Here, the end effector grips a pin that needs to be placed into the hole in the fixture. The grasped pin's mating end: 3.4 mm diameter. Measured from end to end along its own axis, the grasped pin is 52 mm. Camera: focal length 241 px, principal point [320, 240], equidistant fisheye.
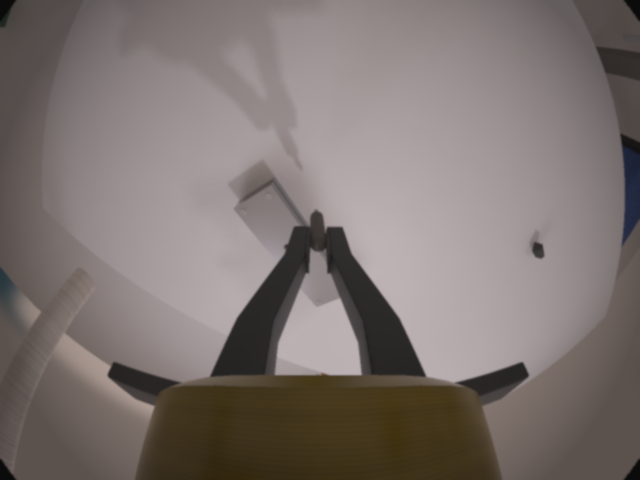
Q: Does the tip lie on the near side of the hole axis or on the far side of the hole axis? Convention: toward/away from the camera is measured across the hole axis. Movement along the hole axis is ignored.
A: near side
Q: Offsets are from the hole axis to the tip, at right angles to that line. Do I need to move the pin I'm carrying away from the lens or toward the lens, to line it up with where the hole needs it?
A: I need to move it away from the lens.
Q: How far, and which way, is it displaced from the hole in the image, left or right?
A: 17 mm right
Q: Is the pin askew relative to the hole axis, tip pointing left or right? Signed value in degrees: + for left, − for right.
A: 1
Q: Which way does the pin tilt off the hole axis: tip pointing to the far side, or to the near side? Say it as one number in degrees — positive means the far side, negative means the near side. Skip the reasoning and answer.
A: 7
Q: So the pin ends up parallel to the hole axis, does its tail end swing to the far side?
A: yes
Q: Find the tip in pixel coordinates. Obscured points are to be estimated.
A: [316, 208]
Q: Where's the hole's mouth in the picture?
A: [287, 247]
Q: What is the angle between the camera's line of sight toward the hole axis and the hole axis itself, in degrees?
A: 36 degrees
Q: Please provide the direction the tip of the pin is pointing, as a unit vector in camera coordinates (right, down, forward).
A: [-0.04, -0.45, 0.89]
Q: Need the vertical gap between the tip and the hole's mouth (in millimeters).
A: 6 mm
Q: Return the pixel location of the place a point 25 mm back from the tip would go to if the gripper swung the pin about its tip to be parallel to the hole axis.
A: [315, 228]
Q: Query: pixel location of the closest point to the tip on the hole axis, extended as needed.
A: [286, 252]
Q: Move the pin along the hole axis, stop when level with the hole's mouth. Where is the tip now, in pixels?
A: [316, 204]
